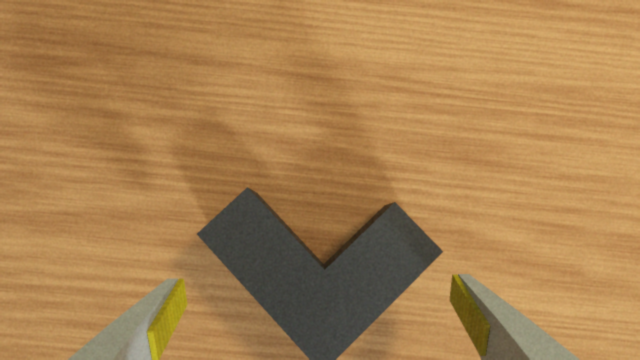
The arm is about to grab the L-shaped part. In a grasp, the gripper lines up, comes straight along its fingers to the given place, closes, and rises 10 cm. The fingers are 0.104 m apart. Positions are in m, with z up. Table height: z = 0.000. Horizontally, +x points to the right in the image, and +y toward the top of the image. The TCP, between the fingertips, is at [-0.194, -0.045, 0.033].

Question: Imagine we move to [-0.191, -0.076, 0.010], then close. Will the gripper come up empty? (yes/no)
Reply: yes
